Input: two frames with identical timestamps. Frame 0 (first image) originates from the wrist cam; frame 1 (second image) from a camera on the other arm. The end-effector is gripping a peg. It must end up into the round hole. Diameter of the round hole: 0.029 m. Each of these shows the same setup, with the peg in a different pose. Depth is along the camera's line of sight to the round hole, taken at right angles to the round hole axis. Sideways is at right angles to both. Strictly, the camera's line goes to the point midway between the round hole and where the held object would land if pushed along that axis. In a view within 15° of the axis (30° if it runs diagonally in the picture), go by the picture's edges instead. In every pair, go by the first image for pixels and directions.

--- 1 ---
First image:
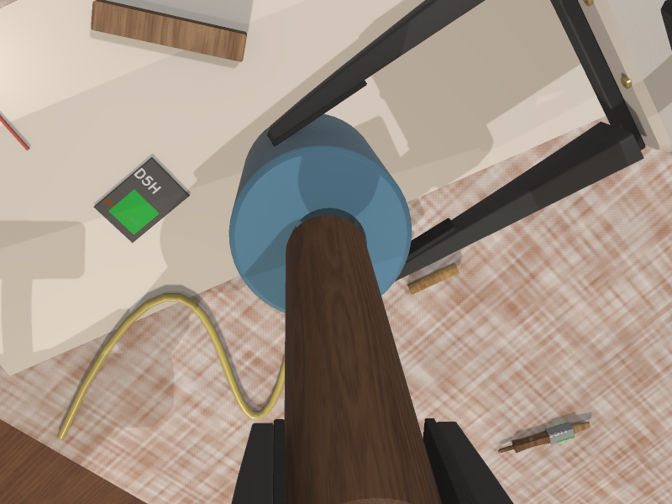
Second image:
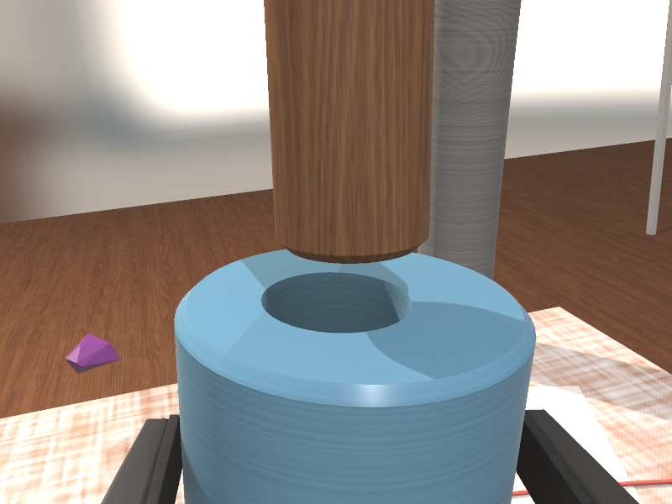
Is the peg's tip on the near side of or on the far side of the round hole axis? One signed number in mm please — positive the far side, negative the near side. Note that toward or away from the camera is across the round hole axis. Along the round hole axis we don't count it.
-2.3
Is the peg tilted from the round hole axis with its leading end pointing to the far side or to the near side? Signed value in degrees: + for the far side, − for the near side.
-3.6
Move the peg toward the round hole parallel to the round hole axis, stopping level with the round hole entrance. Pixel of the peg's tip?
(324, 240)

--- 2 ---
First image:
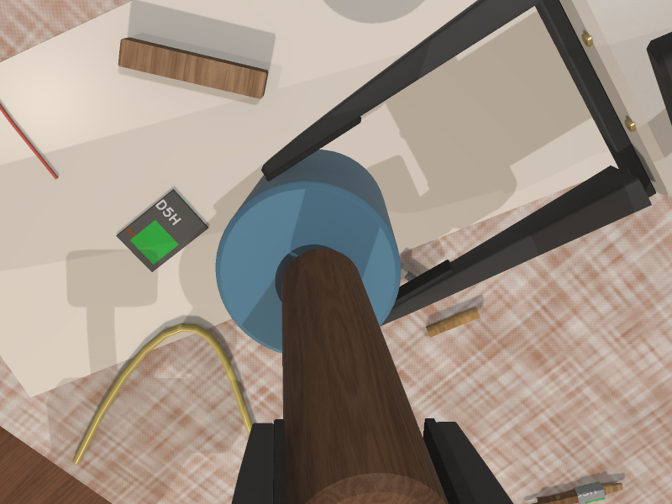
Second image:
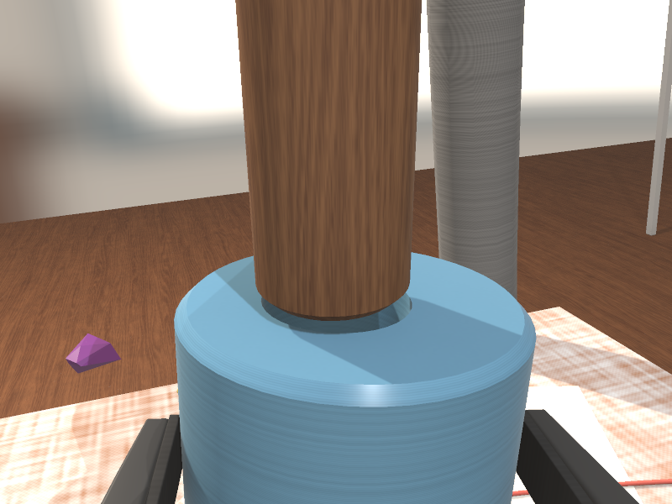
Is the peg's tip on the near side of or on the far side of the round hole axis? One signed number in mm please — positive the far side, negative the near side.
-0.7
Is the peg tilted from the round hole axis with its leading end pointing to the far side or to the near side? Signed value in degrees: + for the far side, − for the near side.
0.9
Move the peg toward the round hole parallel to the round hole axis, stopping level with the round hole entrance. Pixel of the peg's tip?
(321, 281)

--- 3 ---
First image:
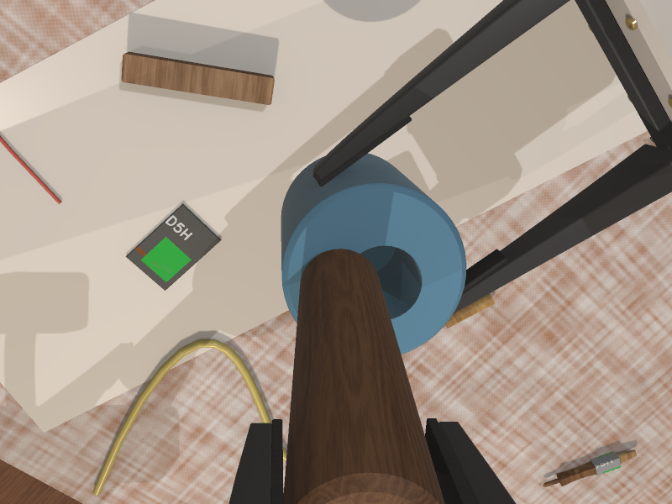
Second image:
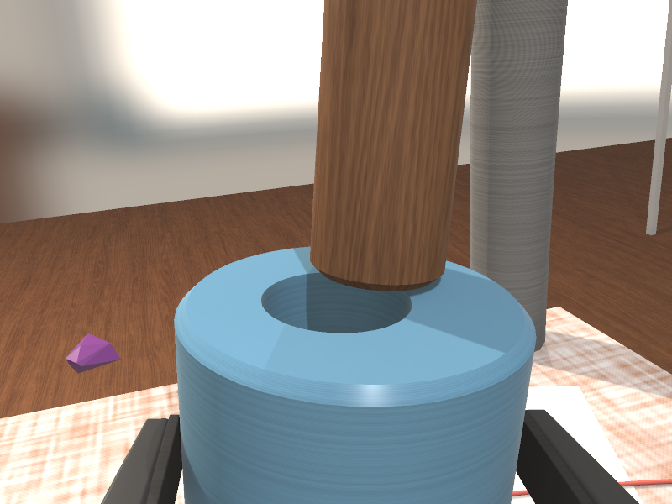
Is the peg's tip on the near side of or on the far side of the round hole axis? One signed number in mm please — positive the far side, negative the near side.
-5.8
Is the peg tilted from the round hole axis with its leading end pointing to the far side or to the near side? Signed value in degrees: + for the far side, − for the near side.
1.3
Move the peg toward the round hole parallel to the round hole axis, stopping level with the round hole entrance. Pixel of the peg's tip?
(339, 284)
